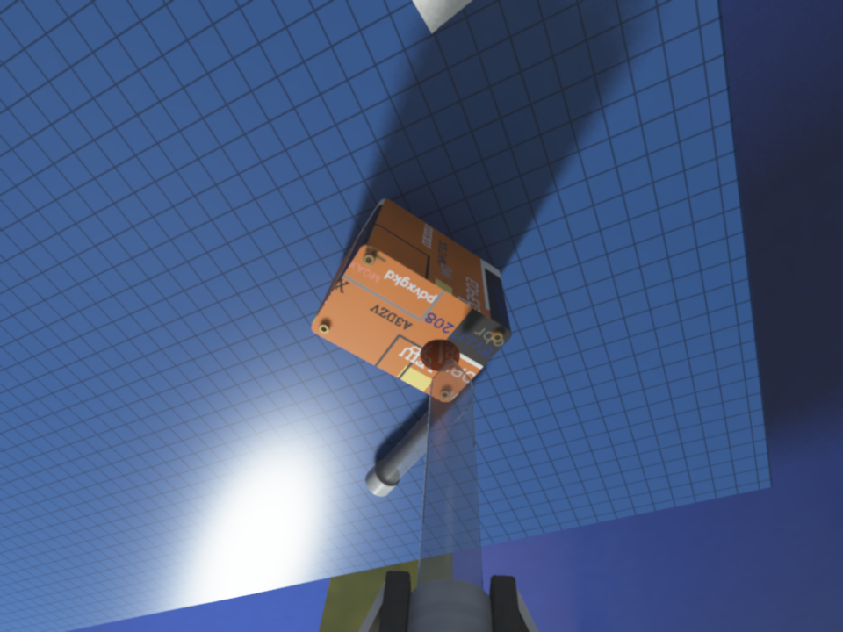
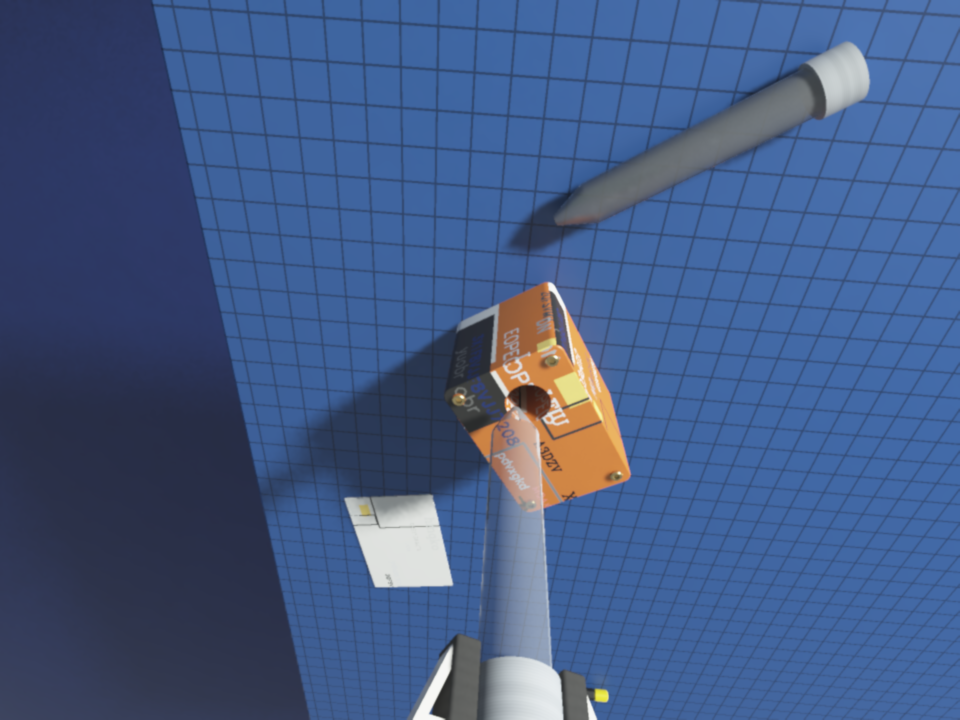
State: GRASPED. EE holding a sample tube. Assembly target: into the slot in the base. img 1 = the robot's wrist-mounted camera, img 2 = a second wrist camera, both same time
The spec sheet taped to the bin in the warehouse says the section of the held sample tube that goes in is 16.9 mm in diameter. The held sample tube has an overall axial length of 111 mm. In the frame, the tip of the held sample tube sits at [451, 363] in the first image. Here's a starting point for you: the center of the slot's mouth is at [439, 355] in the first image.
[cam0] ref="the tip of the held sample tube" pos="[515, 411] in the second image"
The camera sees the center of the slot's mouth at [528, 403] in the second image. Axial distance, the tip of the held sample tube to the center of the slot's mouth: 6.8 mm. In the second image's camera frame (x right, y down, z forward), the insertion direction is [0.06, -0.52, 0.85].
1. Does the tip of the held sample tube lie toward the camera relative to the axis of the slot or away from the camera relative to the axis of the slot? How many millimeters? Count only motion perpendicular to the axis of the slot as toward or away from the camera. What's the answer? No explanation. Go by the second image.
toward, 2 mm

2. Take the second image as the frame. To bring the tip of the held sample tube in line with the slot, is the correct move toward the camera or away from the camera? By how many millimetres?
away, 2 mm
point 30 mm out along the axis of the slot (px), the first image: [438, 401]
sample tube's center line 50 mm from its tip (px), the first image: [450, 453]
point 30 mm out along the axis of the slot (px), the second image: [529, 455]
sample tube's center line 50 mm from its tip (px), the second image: [514, 513]
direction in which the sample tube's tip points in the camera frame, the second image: [0.06, -0.52, 0.85]
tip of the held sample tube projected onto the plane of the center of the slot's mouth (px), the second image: [515, 400]
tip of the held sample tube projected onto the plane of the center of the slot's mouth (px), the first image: [451, 353]

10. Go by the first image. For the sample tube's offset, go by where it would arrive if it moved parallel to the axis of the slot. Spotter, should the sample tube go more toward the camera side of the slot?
No

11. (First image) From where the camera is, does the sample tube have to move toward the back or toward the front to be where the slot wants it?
back
